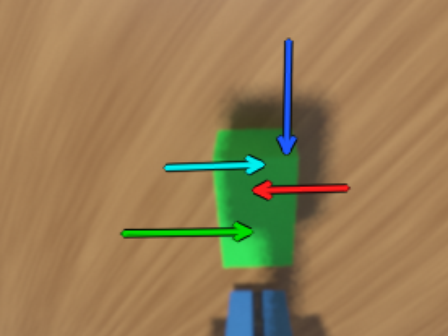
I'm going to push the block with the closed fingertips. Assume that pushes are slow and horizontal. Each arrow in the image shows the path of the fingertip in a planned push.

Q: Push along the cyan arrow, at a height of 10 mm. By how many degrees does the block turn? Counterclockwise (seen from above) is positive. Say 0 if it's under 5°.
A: -44

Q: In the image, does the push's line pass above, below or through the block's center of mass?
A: Above it

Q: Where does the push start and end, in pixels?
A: From [166, 167] to [261, 164]
